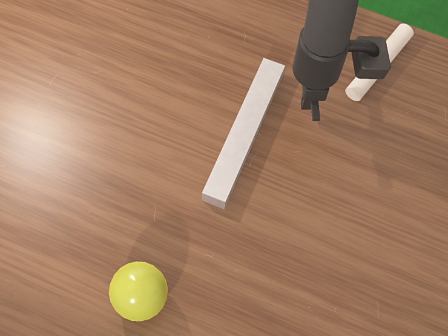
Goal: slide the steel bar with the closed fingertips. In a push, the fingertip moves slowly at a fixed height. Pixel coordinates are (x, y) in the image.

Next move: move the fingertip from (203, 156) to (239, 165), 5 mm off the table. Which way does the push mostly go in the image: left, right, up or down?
right

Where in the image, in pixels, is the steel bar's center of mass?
(244, 130)

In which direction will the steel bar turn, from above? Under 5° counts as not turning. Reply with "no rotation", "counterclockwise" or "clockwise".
counterclockwise
